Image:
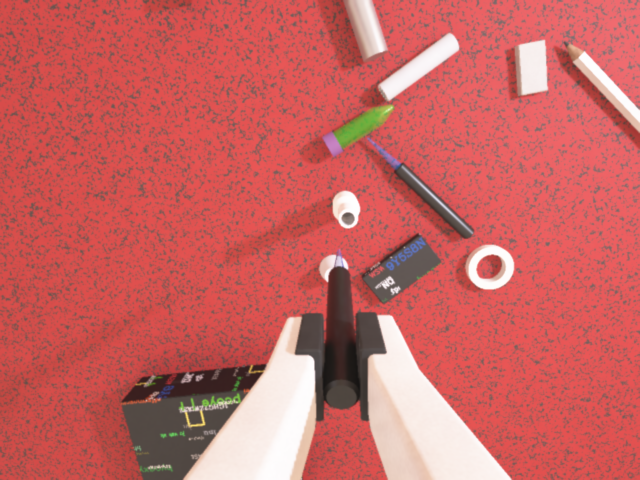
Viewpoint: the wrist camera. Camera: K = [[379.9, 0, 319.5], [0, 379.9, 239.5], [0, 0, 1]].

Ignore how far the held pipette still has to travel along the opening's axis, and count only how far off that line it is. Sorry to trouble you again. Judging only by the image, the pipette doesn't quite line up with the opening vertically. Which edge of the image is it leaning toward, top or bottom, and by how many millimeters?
Bottom, 13 mm

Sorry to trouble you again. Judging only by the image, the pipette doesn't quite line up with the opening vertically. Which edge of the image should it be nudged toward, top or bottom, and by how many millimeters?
Top, 13 mm

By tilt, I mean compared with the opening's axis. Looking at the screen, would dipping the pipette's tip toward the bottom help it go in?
Yes

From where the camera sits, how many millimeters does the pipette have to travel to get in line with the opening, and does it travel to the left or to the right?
5 mm, to the right

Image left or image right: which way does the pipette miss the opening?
Image left
